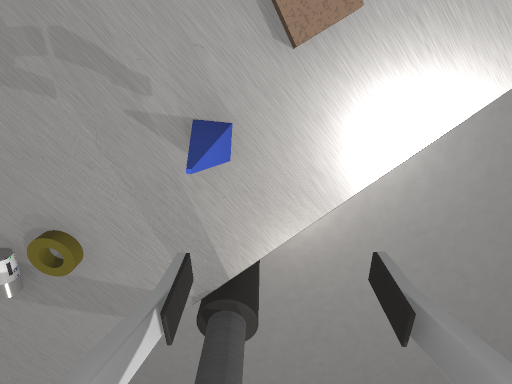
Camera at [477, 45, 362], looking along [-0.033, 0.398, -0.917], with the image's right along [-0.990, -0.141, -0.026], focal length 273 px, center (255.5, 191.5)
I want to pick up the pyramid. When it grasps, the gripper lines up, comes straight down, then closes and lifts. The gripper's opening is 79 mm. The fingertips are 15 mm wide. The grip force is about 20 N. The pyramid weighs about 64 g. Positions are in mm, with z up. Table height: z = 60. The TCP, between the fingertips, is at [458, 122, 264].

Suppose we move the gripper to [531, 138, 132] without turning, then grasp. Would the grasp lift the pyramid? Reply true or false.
false

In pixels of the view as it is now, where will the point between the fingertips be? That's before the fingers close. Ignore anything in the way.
[189, 176]

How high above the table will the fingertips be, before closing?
72 mm
